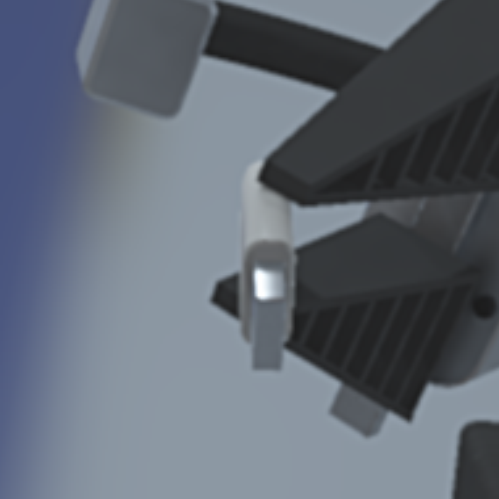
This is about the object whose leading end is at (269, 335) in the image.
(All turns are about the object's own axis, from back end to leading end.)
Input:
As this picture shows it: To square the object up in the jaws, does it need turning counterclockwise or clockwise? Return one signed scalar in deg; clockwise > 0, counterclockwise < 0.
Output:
18.3
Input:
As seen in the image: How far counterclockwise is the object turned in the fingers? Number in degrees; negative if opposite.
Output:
18.3
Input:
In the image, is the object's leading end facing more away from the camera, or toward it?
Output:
Toward
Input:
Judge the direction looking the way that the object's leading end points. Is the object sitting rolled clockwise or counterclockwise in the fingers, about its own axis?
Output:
Clockwise
